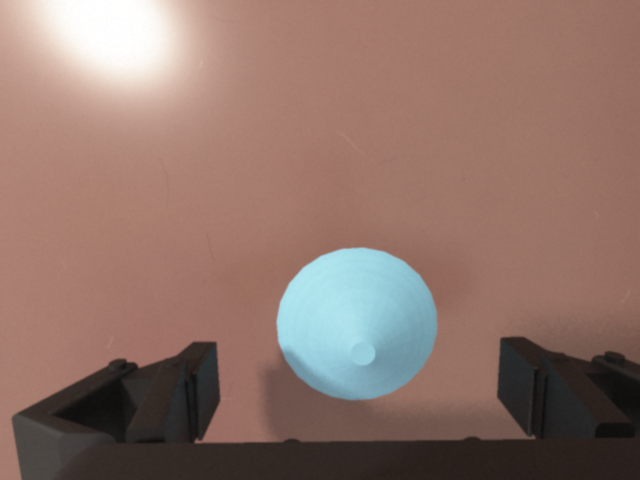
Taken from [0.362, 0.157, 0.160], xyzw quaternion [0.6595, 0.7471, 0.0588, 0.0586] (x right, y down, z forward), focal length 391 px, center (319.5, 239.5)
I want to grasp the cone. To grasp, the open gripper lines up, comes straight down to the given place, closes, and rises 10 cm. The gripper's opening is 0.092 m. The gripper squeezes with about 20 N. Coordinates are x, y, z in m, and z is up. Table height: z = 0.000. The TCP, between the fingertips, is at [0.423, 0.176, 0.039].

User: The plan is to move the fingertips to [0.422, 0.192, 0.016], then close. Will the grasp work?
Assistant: No
